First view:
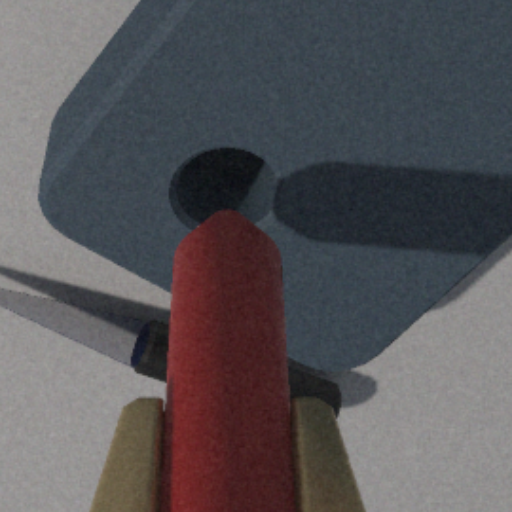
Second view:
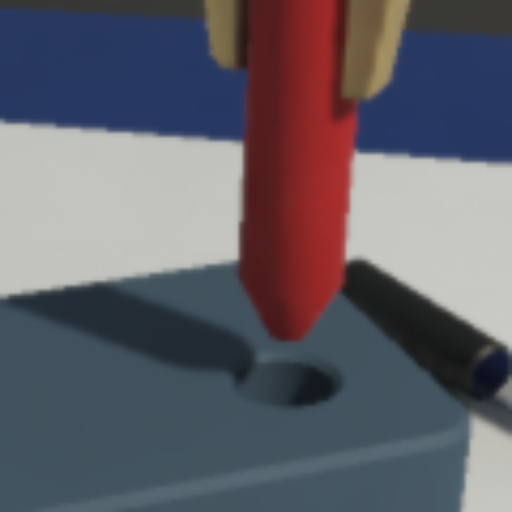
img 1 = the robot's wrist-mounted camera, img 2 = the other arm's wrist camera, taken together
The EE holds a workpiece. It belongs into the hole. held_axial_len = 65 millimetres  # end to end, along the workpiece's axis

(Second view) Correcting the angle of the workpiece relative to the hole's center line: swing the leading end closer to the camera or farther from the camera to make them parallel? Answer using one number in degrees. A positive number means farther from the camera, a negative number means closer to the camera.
0
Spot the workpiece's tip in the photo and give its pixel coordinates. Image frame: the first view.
(227, 224)
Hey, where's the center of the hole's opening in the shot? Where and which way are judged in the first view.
(227, 194)
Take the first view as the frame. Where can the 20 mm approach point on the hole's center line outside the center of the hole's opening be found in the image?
(227, 275)
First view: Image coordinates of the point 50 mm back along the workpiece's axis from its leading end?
(227, 475)
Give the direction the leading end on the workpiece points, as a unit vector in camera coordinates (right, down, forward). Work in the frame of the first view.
[0.00, -0.61, 0.79]
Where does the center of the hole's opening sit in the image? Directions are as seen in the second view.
(283, 378)
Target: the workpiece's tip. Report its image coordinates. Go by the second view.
(286, 333)
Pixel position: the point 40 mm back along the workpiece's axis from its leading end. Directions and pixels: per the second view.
(302, 80)
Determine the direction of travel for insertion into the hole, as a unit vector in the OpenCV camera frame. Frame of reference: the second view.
[-0.04, 0.82, 0.57]
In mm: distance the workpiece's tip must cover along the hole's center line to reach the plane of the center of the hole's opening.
8 mm
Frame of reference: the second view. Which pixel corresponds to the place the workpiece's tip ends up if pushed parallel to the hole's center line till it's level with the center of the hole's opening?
(284, 378)
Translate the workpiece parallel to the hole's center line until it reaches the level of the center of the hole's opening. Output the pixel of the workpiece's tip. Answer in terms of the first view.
(227, 194)
